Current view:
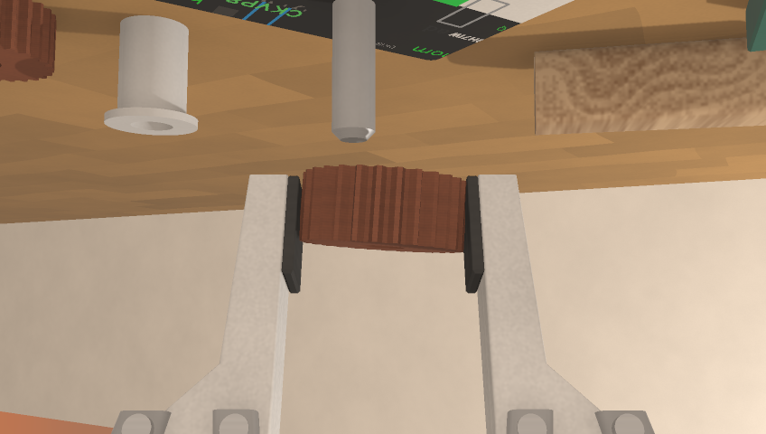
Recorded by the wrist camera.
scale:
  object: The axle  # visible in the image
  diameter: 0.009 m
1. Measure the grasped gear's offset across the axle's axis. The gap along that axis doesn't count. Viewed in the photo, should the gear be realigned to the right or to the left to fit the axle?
Left
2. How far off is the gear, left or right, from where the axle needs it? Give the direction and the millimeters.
6 mm right
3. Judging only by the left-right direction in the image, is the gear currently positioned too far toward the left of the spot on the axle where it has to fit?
No
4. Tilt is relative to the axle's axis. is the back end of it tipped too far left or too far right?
left
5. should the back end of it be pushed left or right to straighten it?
right
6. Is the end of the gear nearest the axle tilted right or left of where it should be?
right
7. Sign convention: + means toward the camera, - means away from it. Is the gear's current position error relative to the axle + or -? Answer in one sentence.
The error is +.
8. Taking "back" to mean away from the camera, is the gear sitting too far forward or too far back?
too far forward
